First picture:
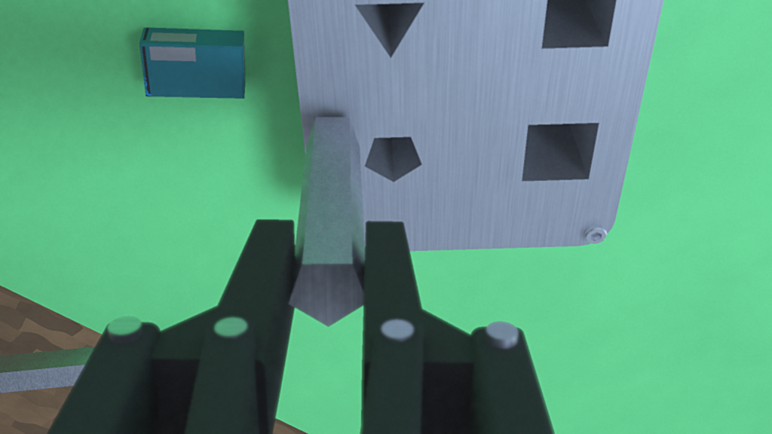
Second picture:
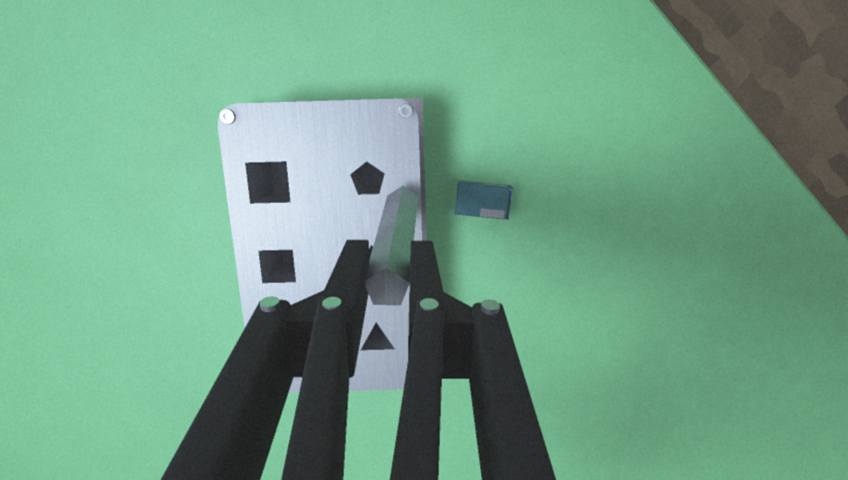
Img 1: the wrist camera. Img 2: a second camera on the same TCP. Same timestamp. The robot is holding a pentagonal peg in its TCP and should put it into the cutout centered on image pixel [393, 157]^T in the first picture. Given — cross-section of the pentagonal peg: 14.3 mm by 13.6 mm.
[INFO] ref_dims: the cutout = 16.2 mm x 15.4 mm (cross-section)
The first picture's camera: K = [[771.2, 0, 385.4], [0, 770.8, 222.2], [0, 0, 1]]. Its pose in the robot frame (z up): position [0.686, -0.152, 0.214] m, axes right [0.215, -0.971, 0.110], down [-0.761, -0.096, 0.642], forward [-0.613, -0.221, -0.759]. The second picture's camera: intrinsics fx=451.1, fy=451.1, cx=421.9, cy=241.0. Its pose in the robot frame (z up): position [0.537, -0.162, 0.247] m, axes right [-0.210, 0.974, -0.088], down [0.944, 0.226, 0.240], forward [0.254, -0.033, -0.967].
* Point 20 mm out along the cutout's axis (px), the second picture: [362, 184]
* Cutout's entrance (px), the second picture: [367, 179]
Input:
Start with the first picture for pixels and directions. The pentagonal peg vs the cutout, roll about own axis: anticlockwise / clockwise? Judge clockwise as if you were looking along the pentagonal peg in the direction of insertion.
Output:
Clockwise
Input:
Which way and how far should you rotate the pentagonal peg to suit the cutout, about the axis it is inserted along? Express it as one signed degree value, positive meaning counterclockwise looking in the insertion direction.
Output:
+3°
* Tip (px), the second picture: [402, 200]
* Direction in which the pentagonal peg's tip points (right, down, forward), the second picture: [0.03, -0.44, 0.90]
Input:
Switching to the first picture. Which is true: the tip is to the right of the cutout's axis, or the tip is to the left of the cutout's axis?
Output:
Left
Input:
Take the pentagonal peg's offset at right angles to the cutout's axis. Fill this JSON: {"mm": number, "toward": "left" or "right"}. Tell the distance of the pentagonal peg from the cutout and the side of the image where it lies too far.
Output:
{"mm": 16.4, "toward": "left"}
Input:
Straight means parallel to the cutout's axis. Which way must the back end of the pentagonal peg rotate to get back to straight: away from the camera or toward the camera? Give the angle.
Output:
Away from the camera, 13°
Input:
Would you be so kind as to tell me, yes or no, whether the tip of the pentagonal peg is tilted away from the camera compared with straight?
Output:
Yes
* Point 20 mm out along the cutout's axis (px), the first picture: [395, 202]
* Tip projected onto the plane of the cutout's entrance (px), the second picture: [403, 199]
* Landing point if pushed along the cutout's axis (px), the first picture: [333, 130]
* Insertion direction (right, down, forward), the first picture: [-0.02, -0.65, 0.76]
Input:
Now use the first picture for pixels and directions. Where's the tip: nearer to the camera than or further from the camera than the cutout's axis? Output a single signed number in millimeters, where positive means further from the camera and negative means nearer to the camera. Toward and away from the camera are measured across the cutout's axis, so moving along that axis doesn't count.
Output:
-8.9
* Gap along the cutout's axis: 4.0 mm
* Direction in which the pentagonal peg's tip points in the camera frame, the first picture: [-0.05, -0.47, 0.88]
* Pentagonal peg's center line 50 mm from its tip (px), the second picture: [393, 251]
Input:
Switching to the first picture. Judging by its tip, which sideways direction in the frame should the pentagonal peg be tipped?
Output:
Right
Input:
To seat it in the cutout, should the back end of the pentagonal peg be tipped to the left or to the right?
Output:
left
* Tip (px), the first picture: [332, 138]
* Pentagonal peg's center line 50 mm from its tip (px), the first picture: [330, 226]
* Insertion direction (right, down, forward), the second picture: [0.00, -0.24, 0.97]
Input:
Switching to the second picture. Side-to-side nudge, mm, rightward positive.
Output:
-16.3 mm
